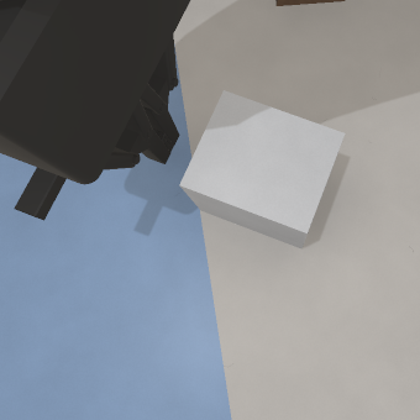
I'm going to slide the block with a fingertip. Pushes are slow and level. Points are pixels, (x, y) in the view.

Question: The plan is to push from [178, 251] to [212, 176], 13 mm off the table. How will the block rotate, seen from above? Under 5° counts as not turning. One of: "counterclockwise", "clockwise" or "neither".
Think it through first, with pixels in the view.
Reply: In the view, it goes mostly up.
The center of mass is at [265, 175]. Projected to the push's height, it's at [266, 182].
The push's line passes left of the center of mass.
Pushing up, left of the center of mass, turns it clockwise.
Answer: clockwise
